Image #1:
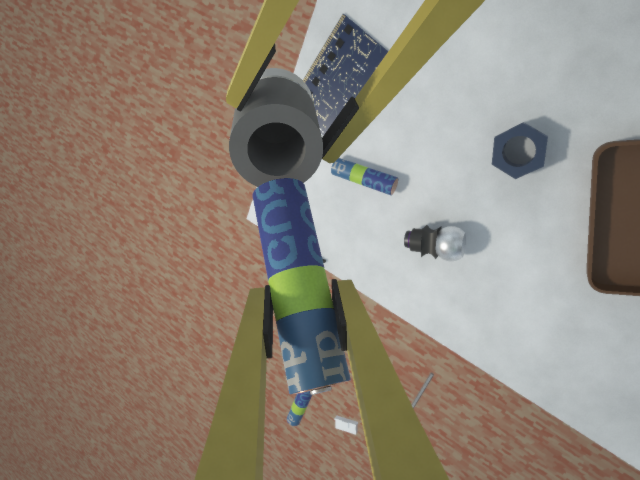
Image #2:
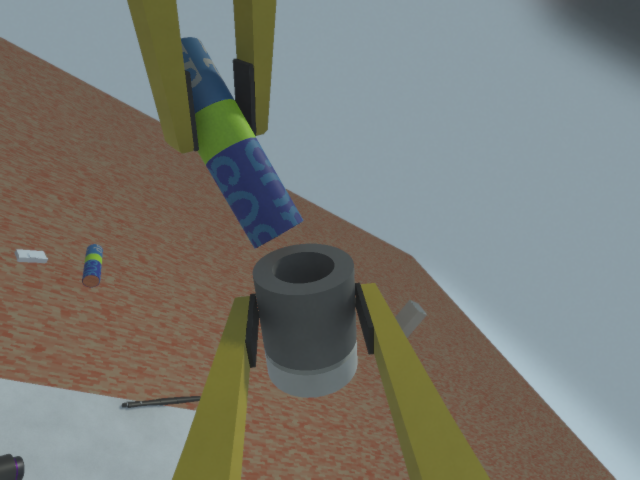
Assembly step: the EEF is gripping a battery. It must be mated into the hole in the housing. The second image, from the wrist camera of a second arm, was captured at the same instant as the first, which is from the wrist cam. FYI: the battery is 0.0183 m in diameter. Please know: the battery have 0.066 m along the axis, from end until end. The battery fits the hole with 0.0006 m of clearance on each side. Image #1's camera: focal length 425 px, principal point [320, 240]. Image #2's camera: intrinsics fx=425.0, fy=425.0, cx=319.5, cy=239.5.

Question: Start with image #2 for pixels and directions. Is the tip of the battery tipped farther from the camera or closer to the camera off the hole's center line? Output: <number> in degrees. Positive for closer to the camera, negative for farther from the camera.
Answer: 23.2

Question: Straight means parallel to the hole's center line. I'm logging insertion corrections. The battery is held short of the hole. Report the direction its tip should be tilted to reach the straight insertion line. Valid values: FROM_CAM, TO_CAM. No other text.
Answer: FROM_CAM
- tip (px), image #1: [278, 191]
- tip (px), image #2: [279, 235]
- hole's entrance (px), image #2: [303, 266]
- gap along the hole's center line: 7 mm
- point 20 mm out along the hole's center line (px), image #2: [297, 207]
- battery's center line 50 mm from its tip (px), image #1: [309, 336]
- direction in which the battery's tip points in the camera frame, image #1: [-0.22, -0.92, 0.33]
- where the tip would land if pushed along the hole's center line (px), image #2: [281, 254]
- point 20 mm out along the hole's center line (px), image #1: [277, 179]
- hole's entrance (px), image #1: [276, 150]
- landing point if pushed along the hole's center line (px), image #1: [278, 180]

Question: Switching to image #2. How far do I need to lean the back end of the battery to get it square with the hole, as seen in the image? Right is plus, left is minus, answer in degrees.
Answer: 23.8°

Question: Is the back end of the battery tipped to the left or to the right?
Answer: left

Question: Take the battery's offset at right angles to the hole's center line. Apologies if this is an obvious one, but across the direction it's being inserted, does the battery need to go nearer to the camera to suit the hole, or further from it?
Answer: nearer

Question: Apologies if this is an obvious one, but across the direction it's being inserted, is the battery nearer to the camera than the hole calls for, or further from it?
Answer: further

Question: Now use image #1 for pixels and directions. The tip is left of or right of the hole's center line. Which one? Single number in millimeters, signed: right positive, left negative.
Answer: 0

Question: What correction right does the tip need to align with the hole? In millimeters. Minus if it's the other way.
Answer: 0
